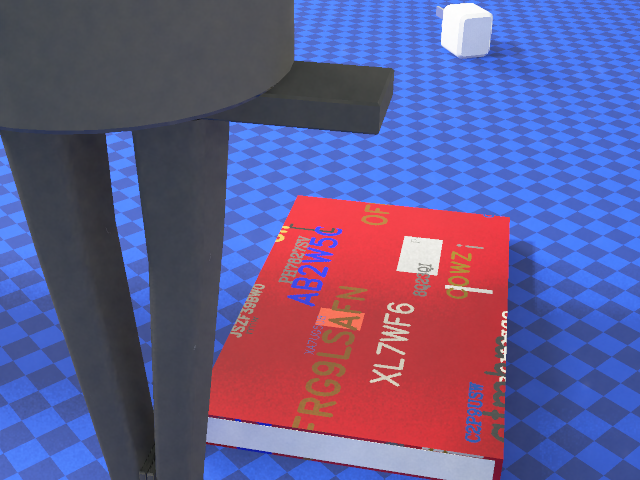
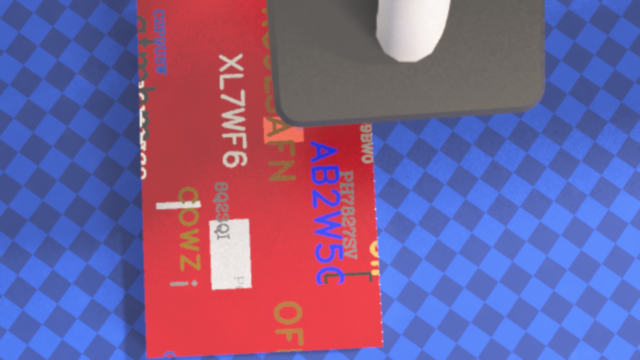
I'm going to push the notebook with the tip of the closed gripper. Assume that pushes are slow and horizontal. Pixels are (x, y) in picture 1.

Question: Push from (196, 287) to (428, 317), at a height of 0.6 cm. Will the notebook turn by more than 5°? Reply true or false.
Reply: false
